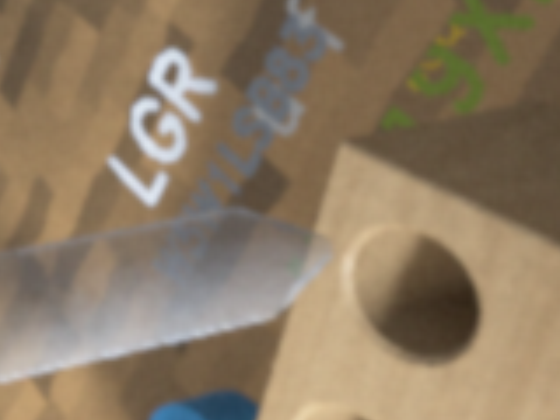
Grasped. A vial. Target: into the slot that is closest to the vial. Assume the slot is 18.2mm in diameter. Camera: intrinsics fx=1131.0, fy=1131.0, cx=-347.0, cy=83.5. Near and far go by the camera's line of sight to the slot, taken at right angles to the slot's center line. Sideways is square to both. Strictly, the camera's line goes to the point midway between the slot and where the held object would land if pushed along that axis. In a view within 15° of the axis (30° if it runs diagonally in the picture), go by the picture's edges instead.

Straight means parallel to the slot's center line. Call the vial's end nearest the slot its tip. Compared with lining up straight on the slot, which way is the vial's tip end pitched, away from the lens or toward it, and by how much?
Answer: Toward the lens, 2°

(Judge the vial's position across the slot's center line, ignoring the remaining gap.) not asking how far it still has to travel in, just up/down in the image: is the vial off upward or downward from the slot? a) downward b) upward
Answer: b

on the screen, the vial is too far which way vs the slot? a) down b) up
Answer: b

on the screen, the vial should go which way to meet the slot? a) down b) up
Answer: a
